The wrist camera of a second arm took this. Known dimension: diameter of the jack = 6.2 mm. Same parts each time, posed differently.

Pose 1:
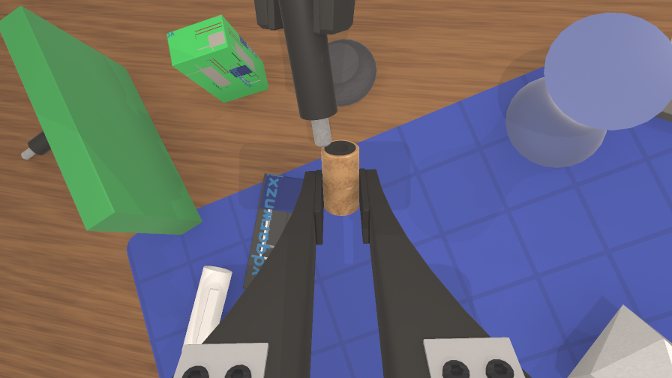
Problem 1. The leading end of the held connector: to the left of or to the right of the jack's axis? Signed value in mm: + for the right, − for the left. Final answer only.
-5.3
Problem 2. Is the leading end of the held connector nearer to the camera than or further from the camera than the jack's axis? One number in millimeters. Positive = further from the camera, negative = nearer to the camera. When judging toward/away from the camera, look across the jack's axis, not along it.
-2.3

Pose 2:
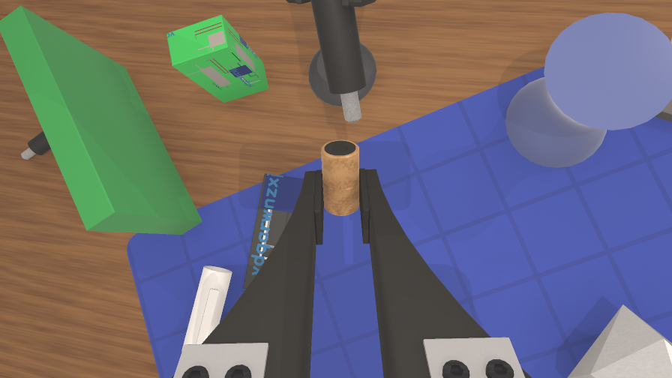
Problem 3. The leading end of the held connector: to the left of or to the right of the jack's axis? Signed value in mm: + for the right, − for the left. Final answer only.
4.7
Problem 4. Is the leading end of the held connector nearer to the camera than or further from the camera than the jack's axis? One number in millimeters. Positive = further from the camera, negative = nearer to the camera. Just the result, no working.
2.2

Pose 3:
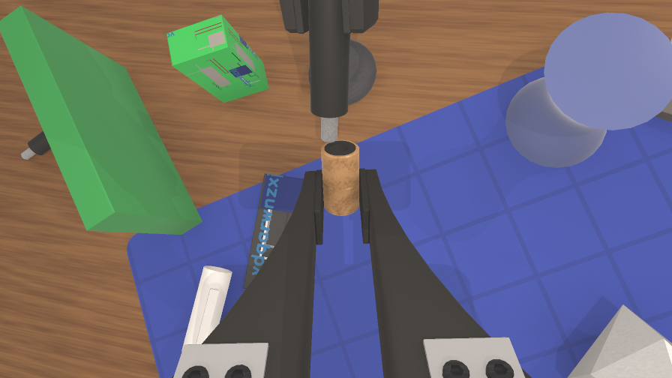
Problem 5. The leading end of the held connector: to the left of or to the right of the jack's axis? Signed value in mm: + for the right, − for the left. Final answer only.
-3.5
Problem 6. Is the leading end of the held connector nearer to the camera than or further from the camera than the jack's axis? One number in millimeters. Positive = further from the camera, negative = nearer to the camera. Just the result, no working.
2.0

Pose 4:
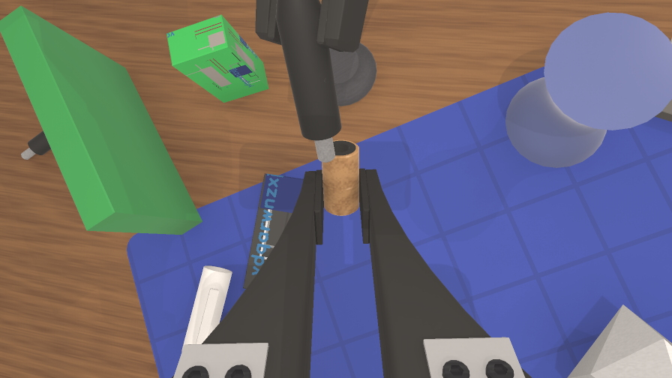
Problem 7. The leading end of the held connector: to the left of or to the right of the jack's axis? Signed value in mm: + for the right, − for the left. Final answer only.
-4.3
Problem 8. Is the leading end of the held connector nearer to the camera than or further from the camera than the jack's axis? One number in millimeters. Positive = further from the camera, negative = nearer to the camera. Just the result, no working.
-10.4
